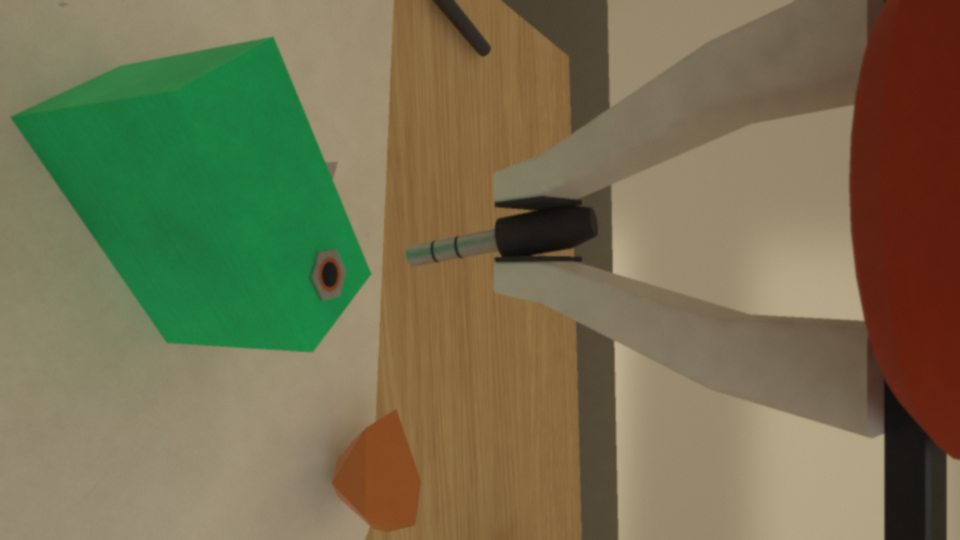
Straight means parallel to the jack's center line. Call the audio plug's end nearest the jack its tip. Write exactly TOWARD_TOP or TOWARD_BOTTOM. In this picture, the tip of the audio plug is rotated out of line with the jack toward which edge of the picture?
TOWARD_BOTTOM
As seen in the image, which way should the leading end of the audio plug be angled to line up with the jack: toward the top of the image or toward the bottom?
top
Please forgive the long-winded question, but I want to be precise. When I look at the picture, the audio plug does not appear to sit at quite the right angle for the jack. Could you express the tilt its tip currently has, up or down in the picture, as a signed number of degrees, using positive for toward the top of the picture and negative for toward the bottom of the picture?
-9°
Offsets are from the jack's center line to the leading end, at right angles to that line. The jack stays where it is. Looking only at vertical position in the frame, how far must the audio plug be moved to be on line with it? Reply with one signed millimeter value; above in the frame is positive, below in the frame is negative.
-5 mm
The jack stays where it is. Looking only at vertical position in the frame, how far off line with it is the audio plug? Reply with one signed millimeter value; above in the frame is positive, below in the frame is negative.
+5 mm
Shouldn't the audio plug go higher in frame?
No
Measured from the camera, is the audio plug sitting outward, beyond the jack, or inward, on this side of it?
Outward
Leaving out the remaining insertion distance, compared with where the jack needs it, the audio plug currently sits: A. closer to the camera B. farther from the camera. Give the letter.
B
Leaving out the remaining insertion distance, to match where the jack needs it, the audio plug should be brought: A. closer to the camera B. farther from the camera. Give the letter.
A
